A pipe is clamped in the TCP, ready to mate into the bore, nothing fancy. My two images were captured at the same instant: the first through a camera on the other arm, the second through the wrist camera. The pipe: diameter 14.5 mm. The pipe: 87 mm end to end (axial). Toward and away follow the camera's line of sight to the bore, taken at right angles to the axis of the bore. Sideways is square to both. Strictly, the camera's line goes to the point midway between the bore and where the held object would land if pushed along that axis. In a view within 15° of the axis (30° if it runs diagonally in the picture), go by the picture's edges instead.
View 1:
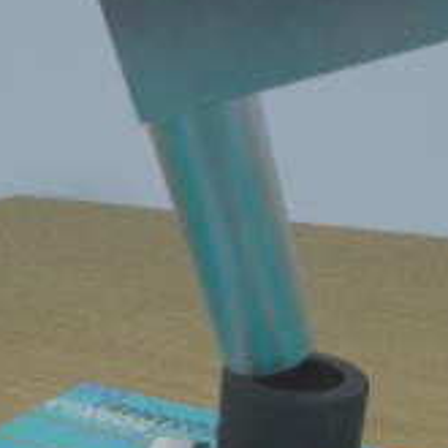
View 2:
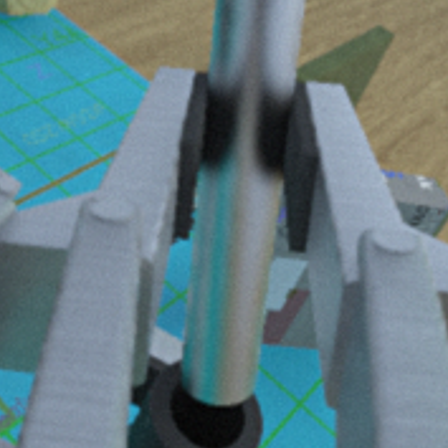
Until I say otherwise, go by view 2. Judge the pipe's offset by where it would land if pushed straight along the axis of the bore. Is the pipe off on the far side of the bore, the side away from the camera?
Yes
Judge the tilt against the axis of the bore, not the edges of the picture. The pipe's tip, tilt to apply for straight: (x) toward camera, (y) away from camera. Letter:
y
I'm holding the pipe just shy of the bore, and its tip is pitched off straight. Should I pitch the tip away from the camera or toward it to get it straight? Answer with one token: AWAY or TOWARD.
AWAY
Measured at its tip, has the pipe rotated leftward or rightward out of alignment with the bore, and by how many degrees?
Rightward, 21°
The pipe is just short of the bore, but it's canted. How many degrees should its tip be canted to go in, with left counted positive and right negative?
+21°
